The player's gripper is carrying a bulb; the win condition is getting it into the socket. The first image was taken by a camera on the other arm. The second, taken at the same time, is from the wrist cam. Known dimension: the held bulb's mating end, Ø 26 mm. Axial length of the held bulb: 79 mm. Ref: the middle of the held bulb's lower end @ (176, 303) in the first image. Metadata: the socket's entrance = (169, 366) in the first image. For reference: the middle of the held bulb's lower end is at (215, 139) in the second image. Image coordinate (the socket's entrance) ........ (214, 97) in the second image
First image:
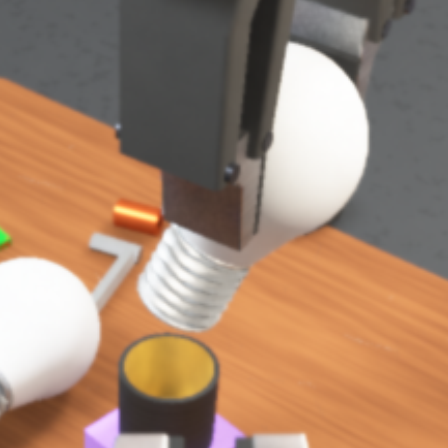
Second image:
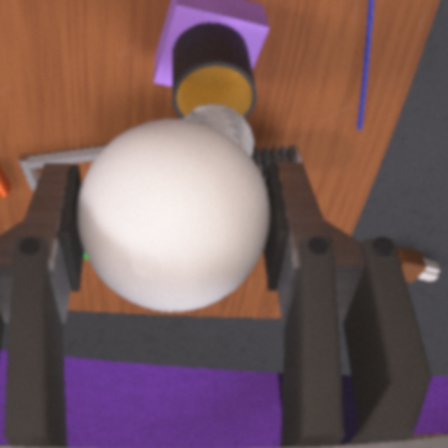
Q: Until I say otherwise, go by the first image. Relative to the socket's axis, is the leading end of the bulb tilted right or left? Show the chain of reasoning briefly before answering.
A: Leading end at (176, 303)
50 mm back along its center line: (261, 161)
If it were straight, that would be at (184, 149)
The difference has a component of 78.4 px right
At about 3.92 px/mm, that's 78.4 / 3.92 = 20.0 mm
Its back end leans asin(20.0 / 50) = 24° that way, so its leading end points left
So: Left
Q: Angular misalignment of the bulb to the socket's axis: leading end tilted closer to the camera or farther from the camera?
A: Closer
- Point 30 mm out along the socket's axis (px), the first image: (172, 289)
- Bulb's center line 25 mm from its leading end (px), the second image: (199, 168)
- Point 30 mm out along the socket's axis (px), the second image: (219, 151)
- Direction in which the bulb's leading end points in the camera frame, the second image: [0.27, -0.45, 0.85]
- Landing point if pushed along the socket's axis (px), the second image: (212, 95)
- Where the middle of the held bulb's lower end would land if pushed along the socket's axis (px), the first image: (173, 366)
